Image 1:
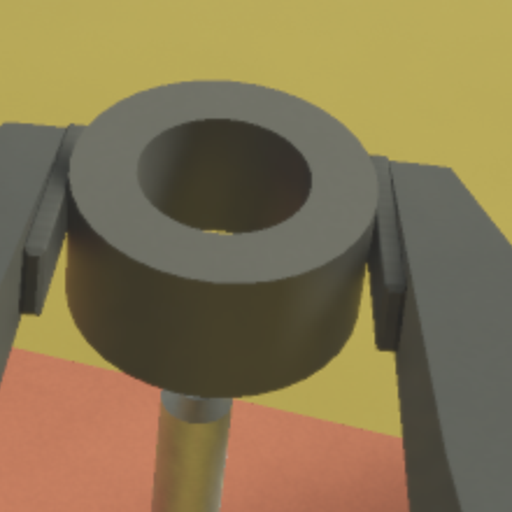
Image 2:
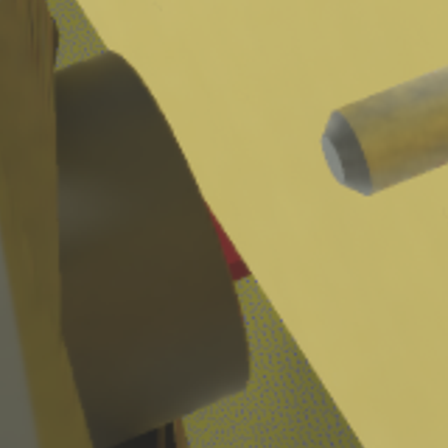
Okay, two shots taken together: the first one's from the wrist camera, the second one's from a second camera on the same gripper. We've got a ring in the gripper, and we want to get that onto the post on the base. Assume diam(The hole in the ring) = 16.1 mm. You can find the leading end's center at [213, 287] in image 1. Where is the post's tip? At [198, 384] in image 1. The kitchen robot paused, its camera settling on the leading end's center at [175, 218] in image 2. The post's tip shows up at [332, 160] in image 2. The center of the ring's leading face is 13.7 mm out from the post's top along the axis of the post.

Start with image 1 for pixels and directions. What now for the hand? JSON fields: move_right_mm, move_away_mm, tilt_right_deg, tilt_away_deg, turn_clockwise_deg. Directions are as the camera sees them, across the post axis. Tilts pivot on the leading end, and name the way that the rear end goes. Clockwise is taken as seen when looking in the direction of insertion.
{"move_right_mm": -0.5, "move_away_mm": 0.3, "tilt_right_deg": 0, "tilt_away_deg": 0, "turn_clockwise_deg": 0}

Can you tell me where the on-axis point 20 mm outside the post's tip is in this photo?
[213, 235]

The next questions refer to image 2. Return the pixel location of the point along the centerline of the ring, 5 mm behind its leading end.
[116, 241]

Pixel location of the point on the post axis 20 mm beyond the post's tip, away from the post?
[101, 252]

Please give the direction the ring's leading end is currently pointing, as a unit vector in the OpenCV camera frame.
[0.92, -0.34, 0.20]

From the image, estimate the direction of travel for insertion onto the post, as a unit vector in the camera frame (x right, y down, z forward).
[0.92, -0.34, 0.19]

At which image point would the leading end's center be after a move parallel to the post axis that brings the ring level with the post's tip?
[332, 155]

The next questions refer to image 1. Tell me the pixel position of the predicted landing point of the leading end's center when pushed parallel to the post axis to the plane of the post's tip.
[202, 387]
